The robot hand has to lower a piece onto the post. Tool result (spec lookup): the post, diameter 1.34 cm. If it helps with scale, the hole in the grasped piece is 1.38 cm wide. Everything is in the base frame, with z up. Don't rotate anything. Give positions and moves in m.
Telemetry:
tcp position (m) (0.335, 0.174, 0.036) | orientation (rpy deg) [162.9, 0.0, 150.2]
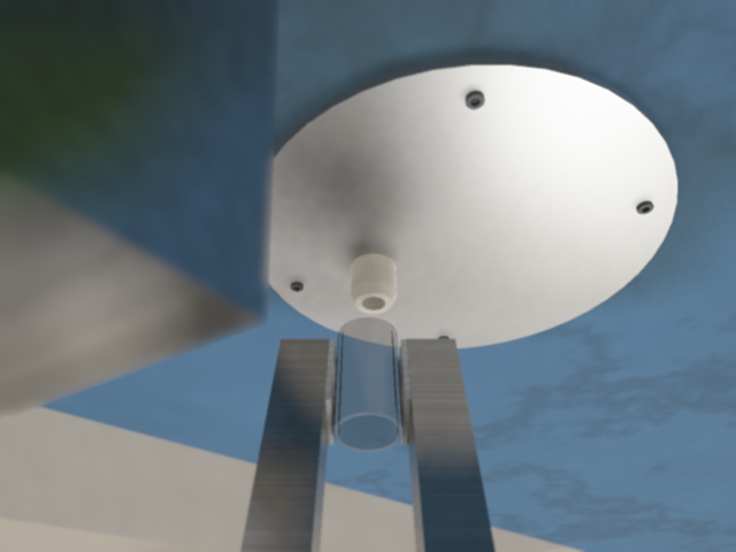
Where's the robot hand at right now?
(0.335, 0.174, 0.036)

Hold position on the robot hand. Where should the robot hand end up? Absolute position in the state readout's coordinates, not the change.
(0.335, 0.174, 0.036)

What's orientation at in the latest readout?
[162.9, 0.0, 150.2]
